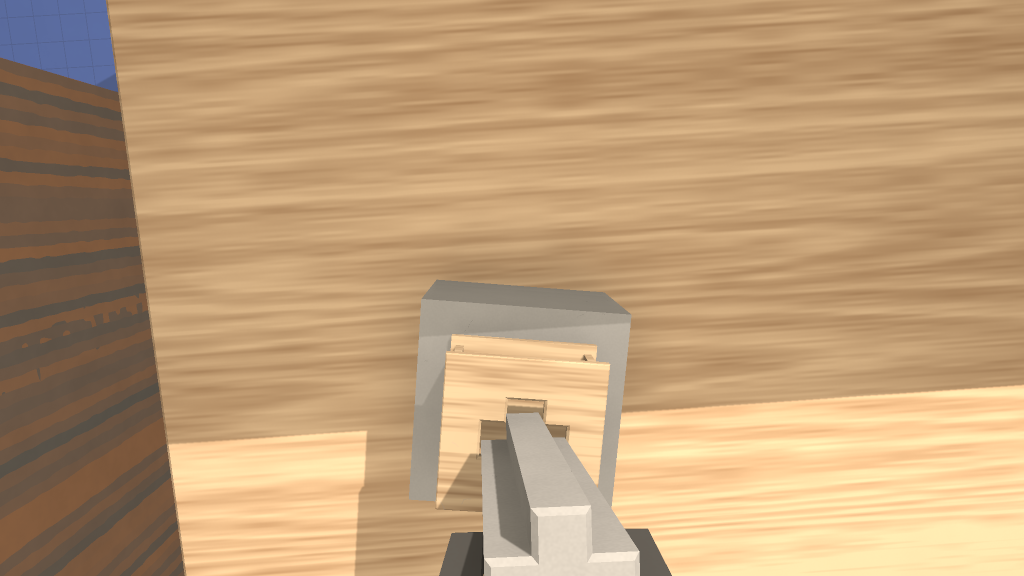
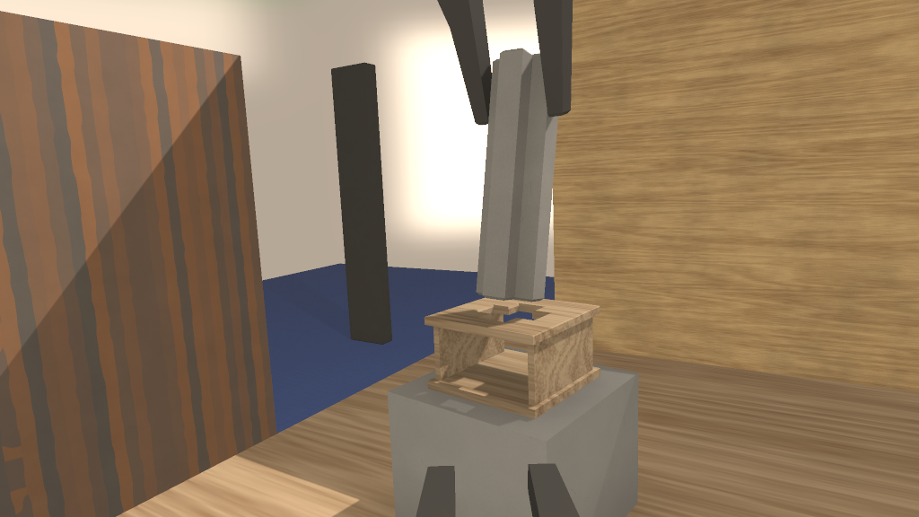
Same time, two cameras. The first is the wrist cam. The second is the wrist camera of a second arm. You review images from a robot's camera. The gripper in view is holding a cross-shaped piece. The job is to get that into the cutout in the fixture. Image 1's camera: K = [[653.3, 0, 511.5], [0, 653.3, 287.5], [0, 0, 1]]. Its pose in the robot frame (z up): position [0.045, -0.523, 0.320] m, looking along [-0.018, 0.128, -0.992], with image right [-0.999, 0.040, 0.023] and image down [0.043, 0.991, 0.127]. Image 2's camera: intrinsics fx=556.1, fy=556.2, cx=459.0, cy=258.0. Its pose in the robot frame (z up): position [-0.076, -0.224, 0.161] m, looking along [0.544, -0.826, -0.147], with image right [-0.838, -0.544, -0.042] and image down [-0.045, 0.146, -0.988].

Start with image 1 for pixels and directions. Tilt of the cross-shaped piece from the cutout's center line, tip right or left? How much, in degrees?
left, 3°

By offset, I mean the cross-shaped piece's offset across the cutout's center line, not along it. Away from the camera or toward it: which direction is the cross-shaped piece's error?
Away from the camera.

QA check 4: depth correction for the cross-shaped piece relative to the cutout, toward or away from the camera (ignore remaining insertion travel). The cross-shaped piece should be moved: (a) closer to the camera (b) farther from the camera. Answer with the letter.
a

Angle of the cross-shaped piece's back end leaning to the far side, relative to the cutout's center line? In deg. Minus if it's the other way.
-9

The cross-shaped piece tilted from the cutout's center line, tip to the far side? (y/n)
yes

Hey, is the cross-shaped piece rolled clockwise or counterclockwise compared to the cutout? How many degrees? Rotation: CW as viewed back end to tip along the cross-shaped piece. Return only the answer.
counterclockwise, 6°
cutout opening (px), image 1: [522, 442]
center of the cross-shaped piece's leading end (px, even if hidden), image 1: [523, 454]
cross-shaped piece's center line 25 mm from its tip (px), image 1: [528, 473]
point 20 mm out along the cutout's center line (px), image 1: [525, 465]
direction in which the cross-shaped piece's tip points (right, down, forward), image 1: [-0.05, 0.03, 1.00]
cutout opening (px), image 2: [512, 312]
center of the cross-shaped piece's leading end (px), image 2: [509, 297]
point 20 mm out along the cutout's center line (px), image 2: [510, 268]
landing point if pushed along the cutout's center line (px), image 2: [509, 312]
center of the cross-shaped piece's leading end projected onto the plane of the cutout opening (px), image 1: [522, 447]
